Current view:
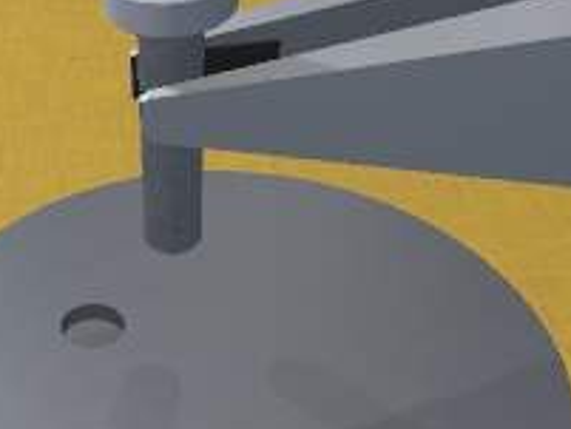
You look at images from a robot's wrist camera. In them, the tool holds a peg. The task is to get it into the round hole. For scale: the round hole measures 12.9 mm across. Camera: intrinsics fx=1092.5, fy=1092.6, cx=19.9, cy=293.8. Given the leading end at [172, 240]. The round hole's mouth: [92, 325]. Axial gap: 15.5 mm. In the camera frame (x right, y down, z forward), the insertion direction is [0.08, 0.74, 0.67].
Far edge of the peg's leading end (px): [172, 228]
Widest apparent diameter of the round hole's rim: 64 px
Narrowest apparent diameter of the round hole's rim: 44 px
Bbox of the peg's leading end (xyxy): [152, 228, 193, 254]
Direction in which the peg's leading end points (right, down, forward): [0.10, 0.74, 0.66]
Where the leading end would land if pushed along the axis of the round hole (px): [171, 300]
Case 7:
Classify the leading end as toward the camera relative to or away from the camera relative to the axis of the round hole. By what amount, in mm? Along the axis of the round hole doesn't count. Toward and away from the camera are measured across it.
Away, 7.1 mm
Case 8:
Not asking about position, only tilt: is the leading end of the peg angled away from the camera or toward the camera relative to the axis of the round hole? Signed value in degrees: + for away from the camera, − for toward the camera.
0
